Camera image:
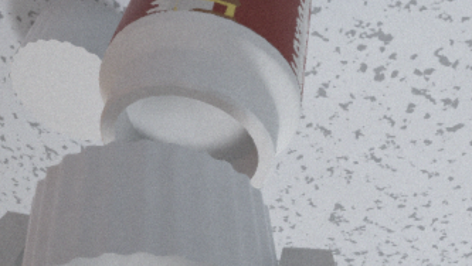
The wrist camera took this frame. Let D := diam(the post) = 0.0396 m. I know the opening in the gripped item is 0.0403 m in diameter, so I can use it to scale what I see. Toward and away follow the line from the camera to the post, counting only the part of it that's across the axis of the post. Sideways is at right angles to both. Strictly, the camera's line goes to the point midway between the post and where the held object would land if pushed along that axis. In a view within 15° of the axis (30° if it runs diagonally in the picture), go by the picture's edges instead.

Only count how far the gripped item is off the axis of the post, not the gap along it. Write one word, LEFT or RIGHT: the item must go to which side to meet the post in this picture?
RIGHT

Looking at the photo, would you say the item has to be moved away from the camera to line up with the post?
Yes

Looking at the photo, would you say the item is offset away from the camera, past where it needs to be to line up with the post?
No

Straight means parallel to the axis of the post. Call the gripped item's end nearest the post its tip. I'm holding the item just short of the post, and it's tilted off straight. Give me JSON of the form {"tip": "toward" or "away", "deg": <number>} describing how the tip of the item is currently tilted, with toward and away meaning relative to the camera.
{"tip": "away", "deg": 5}

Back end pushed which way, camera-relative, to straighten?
Away from the camera.

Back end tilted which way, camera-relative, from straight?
Toward the camera.

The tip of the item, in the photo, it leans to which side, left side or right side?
left
